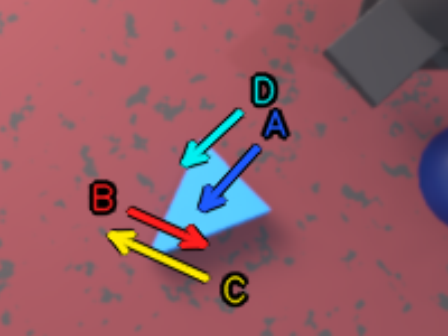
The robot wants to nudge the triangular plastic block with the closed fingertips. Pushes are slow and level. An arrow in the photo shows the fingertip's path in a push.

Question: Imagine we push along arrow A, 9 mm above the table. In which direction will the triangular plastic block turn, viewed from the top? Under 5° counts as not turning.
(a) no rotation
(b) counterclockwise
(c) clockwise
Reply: a
